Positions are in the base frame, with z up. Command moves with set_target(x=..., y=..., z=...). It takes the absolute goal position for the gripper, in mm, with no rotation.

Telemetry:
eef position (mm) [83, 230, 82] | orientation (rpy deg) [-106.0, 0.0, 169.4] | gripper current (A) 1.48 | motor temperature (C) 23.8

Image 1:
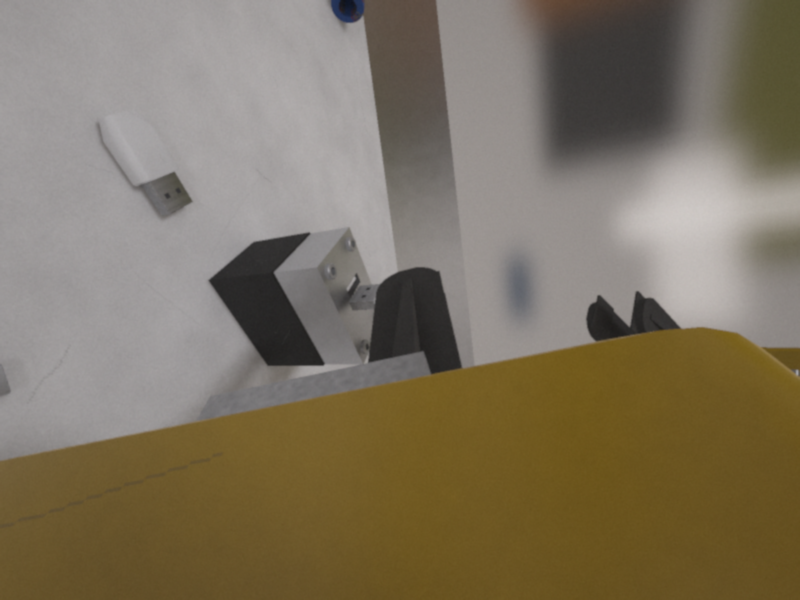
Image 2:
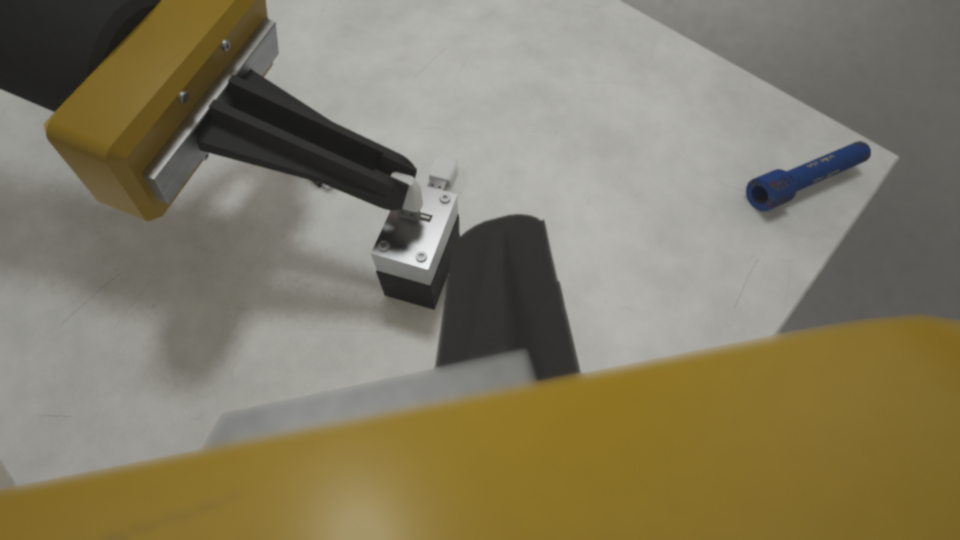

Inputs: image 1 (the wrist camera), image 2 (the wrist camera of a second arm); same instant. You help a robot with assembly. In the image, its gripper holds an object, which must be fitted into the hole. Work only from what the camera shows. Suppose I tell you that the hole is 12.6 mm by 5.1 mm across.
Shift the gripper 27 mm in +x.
set_target(x=110, y=230, z=82)
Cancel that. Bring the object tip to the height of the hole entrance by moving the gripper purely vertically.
set_target(x=83, y=230, z=80)
